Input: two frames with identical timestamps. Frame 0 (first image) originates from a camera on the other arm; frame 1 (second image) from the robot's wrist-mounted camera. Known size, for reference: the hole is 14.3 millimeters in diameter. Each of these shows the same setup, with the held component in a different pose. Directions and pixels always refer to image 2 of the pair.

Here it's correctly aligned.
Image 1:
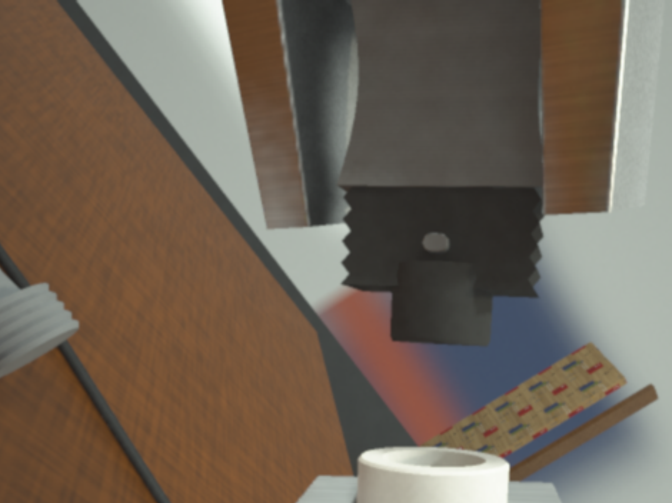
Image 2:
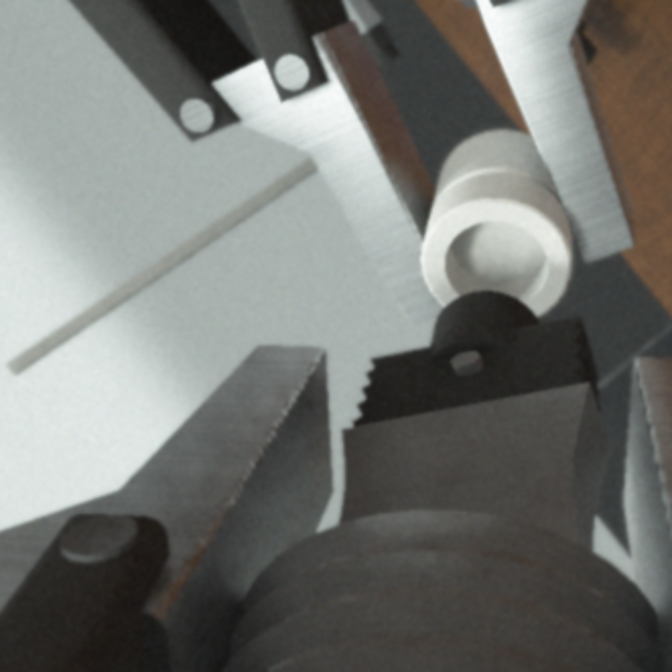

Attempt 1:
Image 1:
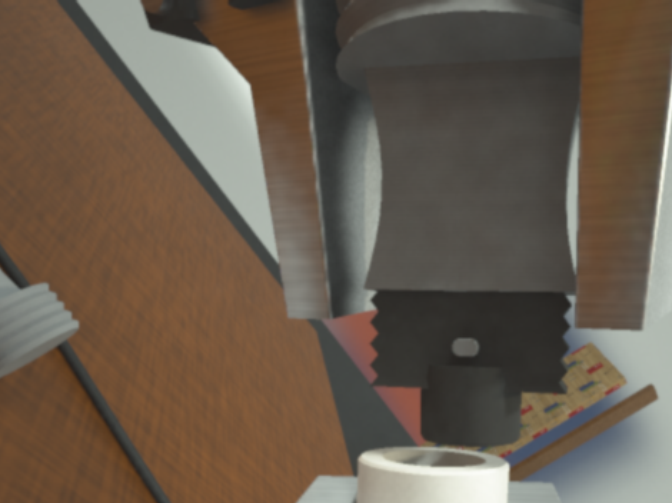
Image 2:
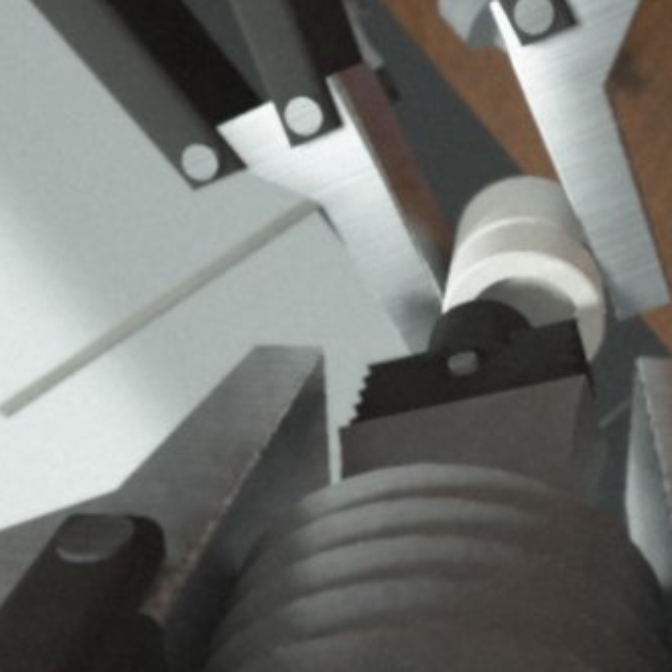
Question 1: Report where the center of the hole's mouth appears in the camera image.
(523, 324)

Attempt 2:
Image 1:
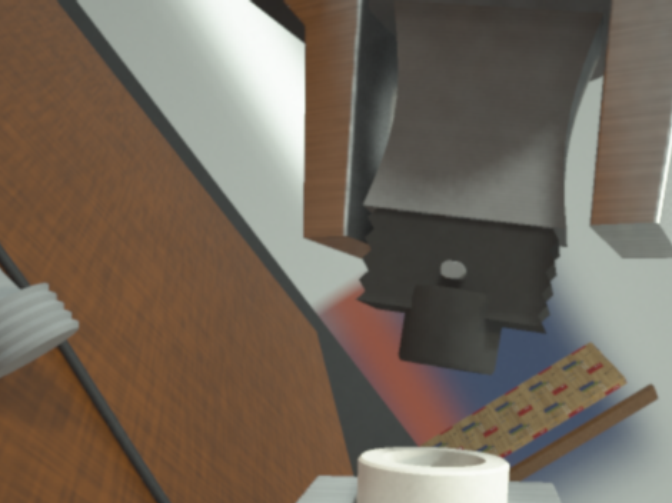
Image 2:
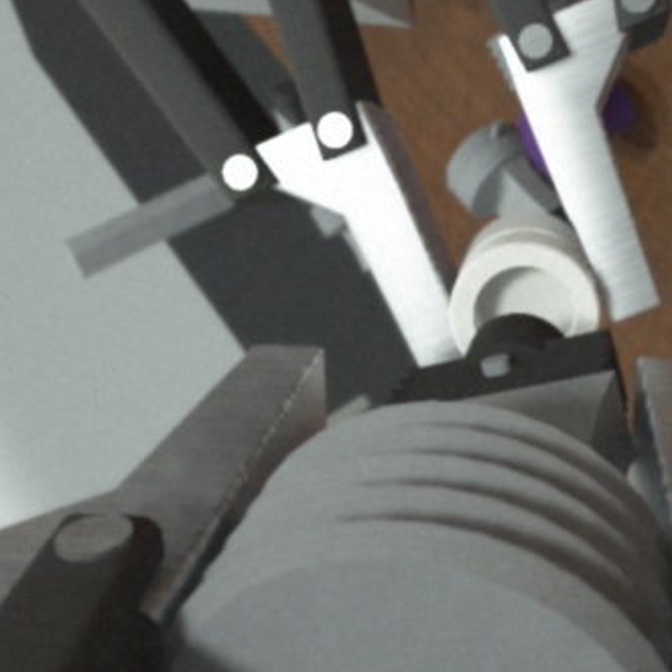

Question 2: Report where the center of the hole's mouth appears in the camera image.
(524, 316)

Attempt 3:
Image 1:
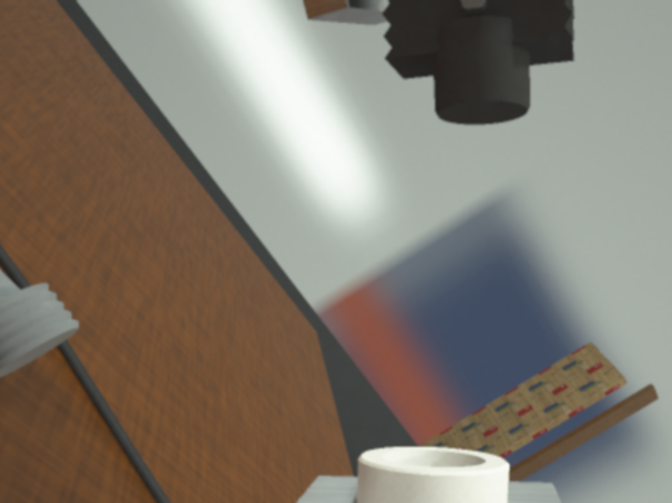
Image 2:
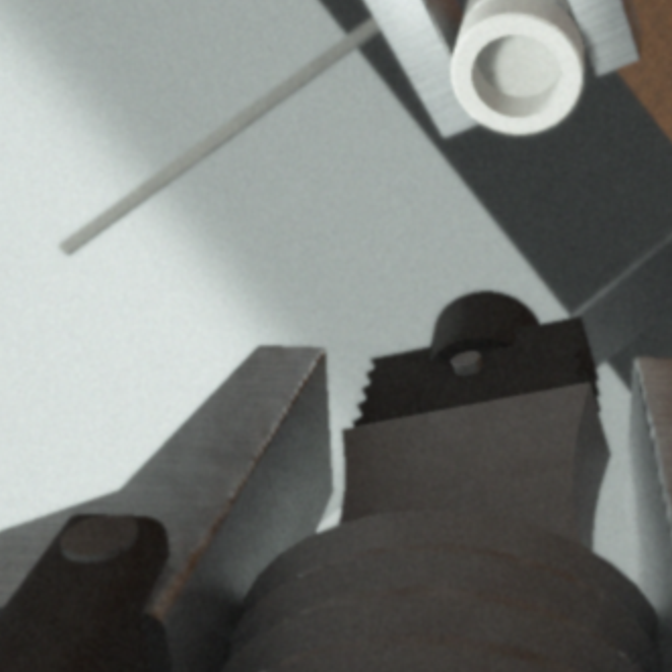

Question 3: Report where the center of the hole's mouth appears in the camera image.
(516, 77)

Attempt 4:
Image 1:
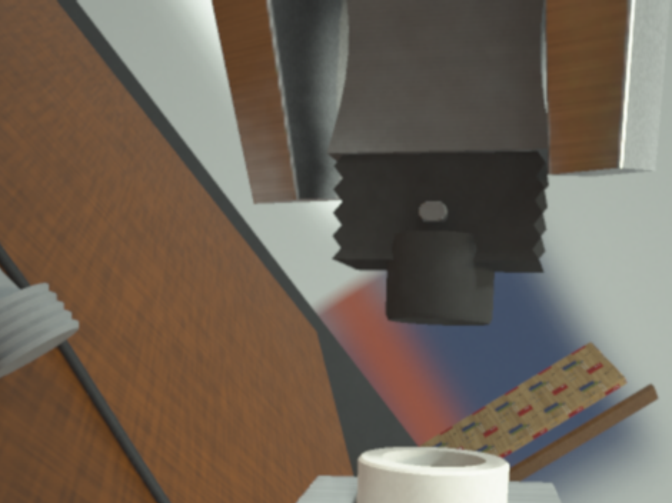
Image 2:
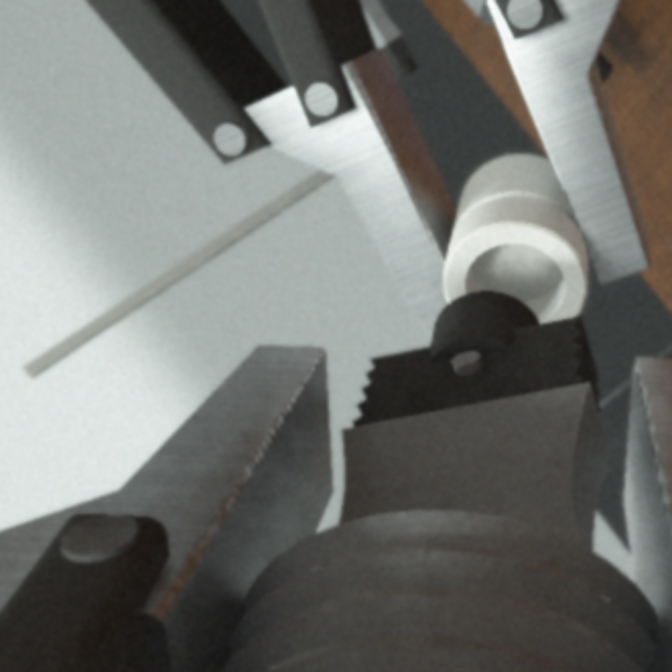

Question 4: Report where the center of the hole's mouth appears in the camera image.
(514, 286)
